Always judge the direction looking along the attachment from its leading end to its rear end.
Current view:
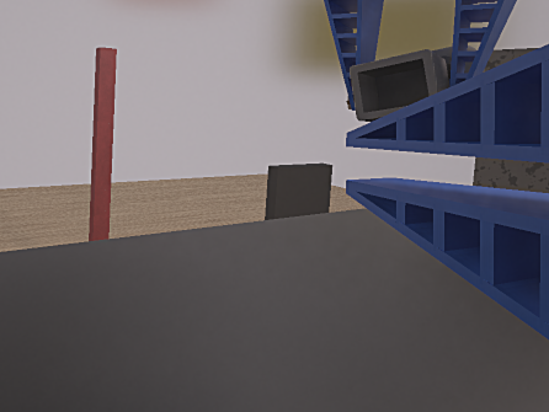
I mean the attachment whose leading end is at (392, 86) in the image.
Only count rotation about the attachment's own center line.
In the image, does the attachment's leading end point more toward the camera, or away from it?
Toward

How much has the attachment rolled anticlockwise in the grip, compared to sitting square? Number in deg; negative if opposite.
13
